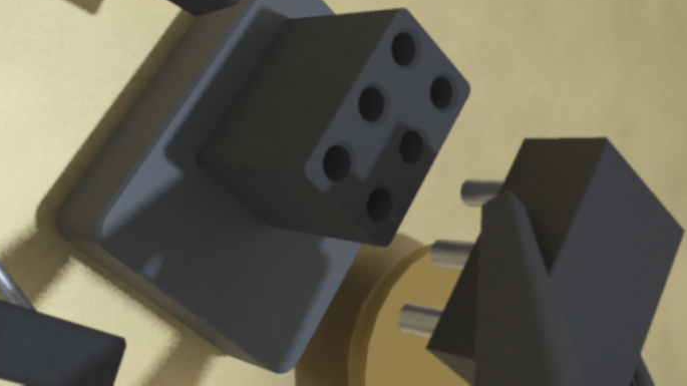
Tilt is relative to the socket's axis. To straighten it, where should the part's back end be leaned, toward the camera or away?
It should be leaned away from the camera.
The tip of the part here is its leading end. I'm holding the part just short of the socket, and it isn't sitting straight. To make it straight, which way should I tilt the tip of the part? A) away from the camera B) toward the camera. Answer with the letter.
B
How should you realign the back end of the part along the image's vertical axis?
Tilt it down
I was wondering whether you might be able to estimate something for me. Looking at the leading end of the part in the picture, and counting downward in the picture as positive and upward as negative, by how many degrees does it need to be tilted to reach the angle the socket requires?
-2°
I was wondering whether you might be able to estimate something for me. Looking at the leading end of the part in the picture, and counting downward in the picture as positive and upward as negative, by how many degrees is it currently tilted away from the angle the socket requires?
+2°
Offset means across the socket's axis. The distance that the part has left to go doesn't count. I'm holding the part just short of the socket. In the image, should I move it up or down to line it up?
up
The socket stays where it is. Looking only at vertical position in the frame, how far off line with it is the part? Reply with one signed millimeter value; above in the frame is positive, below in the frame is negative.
-22.9 mm
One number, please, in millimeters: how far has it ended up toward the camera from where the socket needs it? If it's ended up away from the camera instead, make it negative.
-11.2 mm
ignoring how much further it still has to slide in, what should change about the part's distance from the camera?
make it closer
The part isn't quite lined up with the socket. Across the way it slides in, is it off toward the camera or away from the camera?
away
